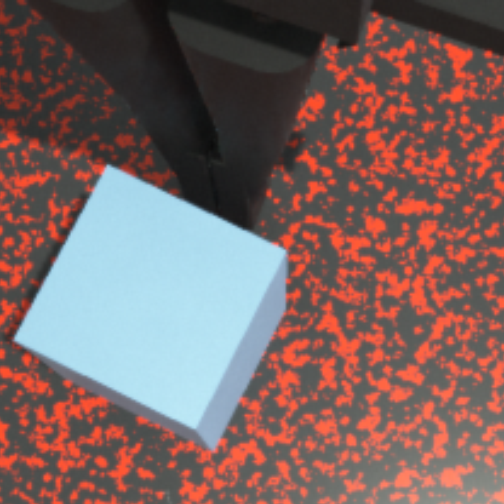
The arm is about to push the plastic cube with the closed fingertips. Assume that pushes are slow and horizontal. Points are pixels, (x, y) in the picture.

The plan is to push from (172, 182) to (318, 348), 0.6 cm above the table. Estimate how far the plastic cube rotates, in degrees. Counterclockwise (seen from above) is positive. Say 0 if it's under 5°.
-19
